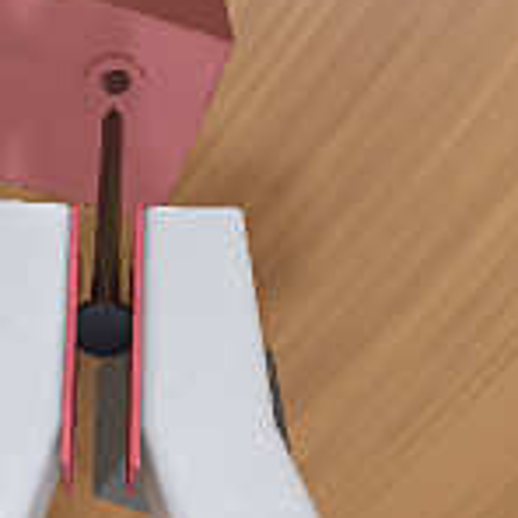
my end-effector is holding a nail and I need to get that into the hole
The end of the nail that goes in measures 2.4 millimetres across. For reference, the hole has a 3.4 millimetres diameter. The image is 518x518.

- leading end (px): (113, 107)
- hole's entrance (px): (114, 83)
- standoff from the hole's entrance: 8.0 mm
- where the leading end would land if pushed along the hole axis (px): (114, 77)

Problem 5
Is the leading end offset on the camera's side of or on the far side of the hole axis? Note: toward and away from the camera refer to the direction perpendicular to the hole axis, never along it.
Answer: camera's side

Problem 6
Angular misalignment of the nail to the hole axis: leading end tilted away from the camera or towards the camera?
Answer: away
